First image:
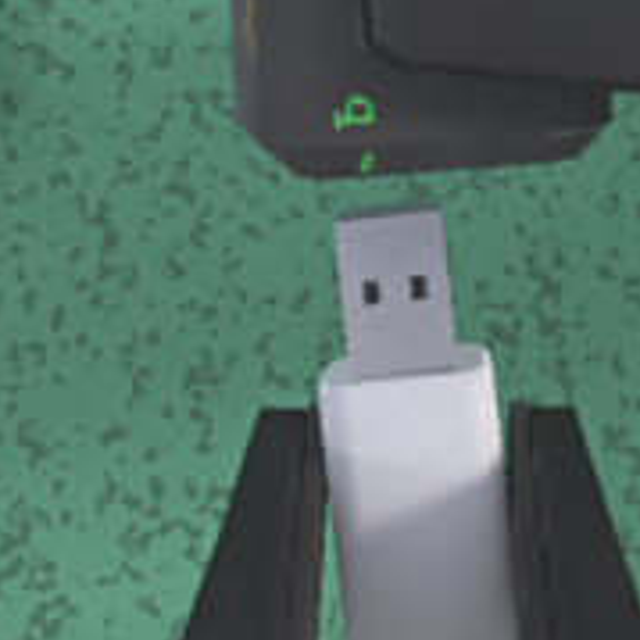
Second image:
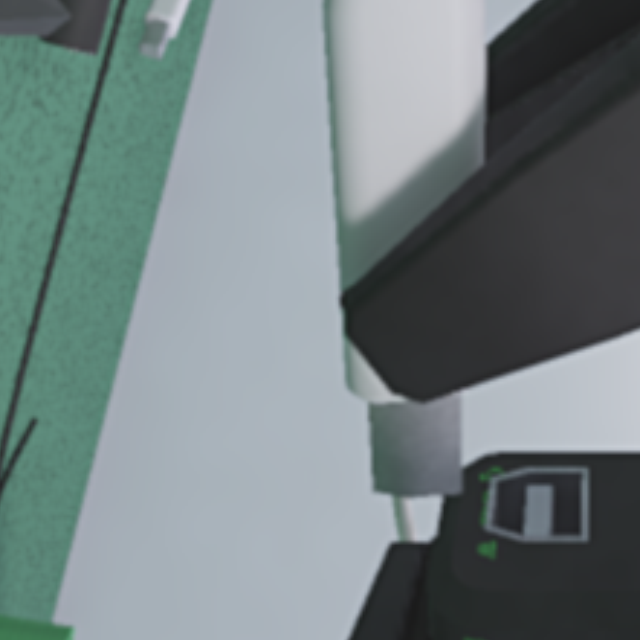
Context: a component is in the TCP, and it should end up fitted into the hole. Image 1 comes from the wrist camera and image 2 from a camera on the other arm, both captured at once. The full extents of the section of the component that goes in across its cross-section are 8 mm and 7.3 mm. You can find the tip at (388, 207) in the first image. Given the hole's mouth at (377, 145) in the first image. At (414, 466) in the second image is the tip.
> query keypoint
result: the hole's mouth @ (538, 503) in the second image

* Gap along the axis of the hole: 6 mm
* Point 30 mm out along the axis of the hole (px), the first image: (398, 580)
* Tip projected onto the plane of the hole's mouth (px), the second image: (419, 521)
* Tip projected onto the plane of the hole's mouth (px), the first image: (384, 129)

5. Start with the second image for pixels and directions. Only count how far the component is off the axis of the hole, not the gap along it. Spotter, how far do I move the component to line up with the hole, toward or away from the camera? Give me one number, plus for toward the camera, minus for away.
-1 mm

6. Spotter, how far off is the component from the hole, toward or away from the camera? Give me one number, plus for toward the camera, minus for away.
+1 mm

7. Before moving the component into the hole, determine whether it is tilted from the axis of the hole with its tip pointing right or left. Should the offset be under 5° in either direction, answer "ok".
ok

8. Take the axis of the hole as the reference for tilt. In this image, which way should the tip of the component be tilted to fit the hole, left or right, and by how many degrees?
Right, 2.5 degrees

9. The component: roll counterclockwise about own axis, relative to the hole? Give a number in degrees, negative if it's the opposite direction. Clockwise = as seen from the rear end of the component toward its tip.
11.8

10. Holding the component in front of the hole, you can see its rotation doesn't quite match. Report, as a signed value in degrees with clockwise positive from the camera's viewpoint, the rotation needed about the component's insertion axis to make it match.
+11.8 degrees
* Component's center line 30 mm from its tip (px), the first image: (431, 603)

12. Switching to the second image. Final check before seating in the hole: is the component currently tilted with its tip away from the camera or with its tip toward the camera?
It is tilted with its tip 3.2° away from the camera.

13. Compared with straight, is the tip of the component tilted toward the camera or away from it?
The tip is tilted 3.2° away from the camera.
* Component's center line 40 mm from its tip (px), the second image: (402, 20)
